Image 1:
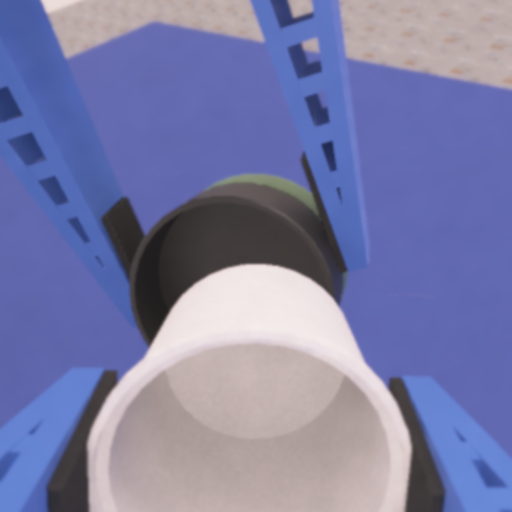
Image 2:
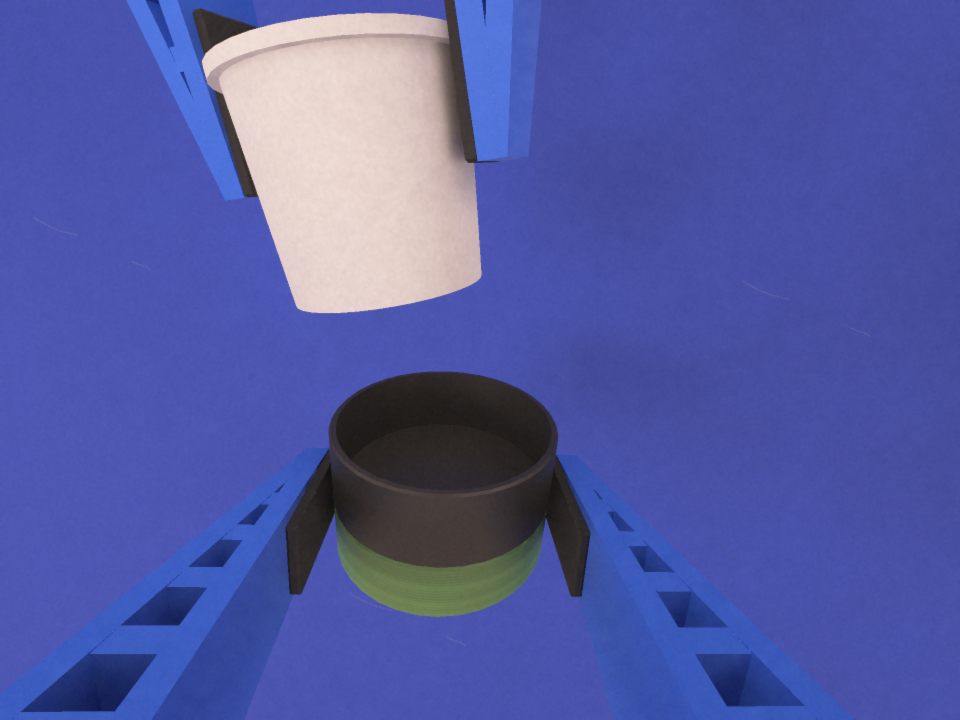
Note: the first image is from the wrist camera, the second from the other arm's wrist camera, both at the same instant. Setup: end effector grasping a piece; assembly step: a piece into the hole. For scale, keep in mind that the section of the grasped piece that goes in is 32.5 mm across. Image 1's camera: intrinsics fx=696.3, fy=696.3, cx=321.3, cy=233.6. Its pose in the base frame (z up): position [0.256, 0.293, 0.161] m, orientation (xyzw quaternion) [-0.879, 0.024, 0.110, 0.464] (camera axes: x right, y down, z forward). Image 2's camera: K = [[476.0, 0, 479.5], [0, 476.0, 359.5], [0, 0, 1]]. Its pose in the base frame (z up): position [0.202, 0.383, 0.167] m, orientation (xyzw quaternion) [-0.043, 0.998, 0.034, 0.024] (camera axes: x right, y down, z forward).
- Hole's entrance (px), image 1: (229, 300)
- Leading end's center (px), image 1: (256, 355)
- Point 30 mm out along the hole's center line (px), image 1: (182, 362)
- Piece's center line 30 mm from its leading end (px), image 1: (252, 458)
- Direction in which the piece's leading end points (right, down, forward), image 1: [-0.07, -0.27, 0.96]
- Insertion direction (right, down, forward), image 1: [0.13, -0.25, 0.96]
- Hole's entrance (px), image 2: (445, 419)
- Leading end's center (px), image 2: (391, 286)
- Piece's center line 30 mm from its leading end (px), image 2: (353, 97)
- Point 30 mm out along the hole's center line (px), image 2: (452, 266)
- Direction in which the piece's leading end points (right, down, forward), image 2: [0.13, 0.93, 0.35]
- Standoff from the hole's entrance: 24.9 mm
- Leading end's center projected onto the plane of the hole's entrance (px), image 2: (392, 408)
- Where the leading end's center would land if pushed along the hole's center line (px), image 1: (284, 304)

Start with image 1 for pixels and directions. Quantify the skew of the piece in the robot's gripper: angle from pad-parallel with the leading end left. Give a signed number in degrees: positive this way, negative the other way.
0

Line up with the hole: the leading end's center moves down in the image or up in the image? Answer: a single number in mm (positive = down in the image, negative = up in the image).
-0.4

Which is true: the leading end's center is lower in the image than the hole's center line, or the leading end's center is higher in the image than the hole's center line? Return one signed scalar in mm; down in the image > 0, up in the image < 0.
0.4

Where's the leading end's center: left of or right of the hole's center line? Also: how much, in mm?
Right, 11.3 mm

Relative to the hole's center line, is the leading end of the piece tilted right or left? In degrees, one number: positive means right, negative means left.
-12

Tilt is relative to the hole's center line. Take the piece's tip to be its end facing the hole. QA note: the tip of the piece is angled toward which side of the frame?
Left
